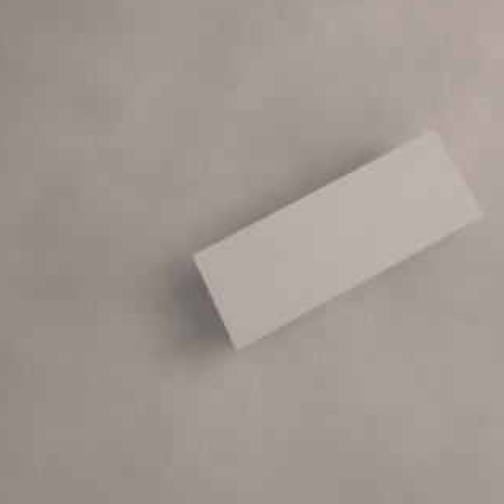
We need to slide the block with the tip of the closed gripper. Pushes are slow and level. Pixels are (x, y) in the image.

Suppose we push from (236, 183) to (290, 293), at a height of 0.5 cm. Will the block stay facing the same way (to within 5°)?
No
